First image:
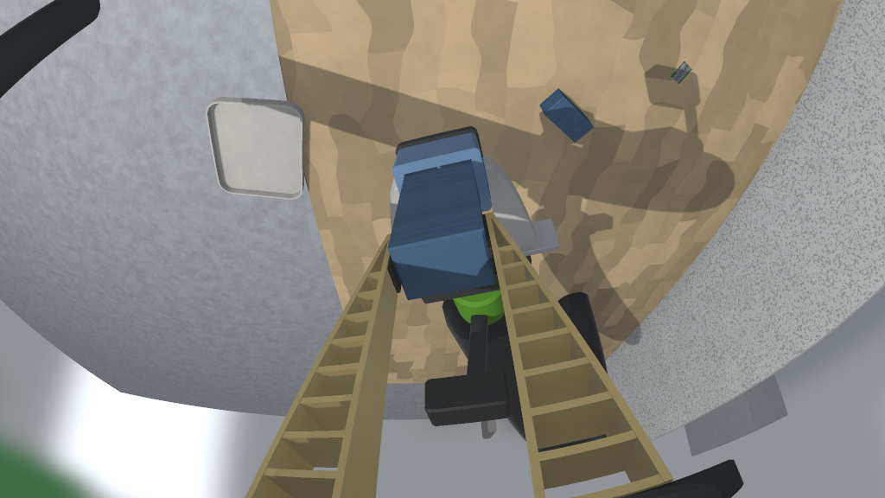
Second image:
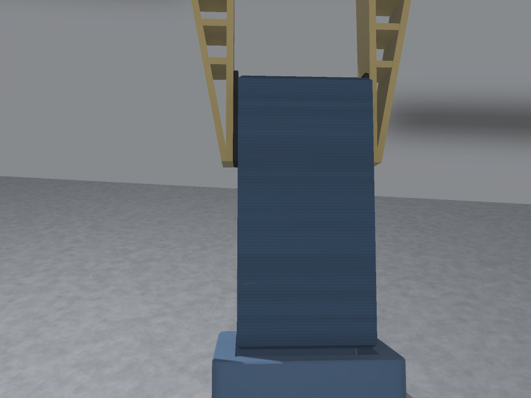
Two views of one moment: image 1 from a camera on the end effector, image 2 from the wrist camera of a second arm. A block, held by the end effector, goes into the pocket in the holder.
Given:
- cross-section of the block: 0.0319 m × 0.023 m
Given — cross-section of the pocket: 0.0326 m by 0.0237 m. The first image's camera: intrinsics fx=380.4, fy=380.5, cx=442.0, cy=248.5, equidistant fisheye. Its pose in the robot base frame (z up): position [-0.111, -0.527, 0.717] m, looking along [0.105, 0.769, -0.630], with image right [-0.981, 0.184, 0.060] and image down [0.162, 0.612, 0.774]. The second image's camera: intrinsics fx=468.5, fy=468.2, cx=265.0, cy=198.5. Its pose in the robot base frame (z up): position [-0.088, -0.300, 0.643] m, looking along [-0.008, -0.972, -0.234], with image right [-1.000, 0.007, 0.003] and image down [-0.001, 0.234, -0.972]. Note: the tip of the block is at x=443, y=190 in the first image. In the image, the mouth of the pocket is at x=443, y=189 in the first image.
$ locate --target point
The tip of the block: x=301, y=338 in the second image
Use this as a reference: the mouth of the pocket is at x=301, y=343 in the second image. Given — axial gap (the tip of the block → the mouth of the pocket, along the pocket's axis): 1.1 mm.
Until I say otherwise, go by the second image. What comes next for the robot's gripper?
It's lined up and straight, so guide it straight in.
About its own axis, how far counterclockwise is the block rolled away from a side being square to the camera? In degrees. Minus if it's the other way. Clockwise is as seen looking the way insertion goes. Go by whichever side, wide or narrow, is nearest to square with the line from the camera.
7
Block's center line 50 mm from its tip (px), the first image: x=443, y=246
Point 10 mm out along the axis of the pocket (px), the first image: x=443, y=197
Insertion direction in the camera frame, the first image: [0.00, -0.54, 0.84]
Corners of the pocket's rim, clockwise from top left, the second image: x=236, y=334, x=354, y=333, x=379, y=354, x=235, y=356
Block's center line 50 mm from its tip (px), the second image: x=300, y=141
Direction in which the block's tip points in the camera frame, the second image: [0.00, 1.00, -0.08]
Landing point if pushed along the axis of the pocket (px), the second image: x=301, y=343
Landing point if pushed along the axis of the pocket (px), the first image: x=443, y=189
